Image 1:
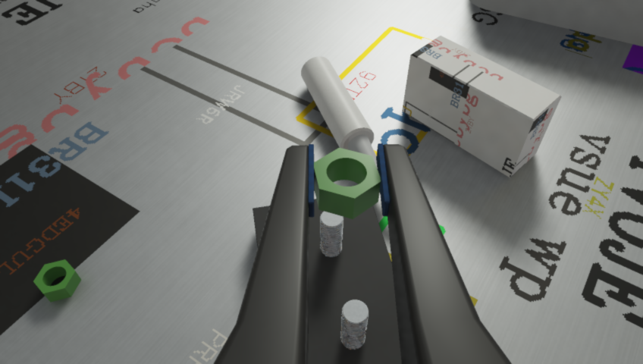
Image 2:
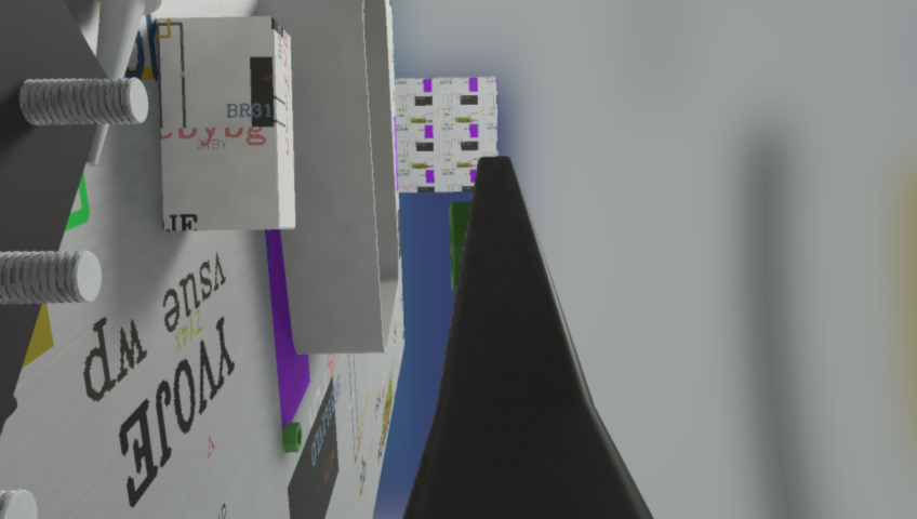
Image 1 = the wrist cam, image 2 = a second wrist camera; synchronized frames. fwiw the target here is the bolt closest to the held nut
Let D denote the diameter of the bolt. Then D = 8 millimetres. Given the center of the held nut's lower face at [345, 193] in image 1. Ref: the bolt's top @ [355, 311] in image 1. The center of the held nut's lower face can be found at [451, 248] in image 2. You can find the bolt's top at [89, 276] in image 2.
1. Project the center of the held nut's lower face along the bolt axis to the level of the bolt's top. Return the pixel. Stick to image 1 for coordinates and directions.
[339, 311]
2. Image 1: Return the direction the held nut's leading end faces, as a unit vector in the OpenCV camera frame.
[-0.01, 0.69, 0.73]
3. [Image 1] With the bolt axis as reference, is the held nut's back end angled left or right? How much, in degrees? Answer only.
0.8° right
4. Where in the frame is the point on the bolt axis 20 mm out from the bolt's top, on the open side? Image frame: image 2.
[223, 274]
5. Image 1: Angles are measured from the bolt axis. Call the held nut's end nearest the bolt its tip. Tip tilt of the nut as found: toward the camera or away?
As found, the tip is tilted 2.4° toward the camera.
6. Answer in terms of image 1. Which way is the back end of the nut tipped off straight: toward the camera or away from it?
The back end is tipped away from the camera.
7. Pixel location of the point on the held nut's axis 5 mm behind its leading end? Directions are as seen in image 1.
[346, 177]
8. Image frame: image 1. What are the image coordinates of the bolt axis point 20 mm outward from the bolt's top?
[359, 276]
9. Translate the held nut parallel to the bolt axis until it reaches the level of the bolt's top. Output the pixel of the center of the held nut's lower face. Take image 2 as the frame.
[76, 255]
